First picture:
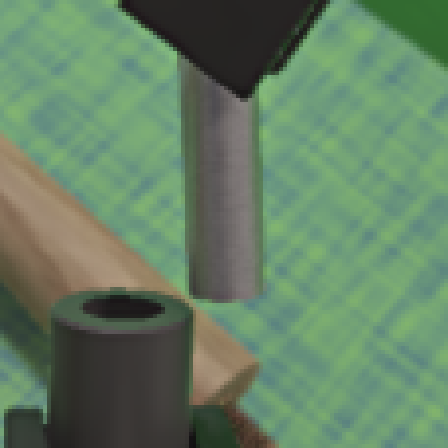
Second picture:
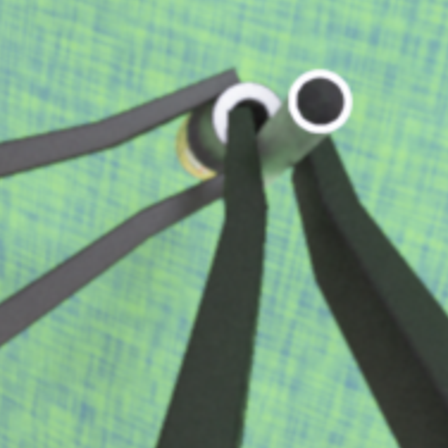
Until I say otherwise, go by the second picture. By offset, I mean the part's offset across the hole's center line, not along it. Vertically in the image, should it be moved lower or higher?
Higher
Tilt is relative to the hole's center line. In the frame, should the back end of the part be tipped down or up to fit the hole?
down
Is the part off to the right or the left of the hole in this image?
The right
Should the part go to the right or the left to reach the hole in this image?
The left
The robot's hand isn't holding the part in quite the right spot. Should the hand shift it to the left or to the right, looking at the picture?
It should shift it to the left.
